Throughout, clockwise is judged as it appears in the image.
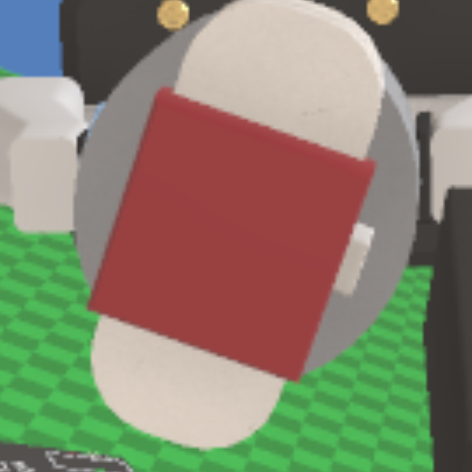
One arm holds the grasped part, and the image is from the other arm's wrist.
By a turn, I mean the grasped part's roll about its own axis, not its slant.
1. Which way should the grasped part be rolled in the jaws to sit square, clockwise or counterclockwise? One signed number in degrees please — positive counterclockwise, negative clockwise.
+21
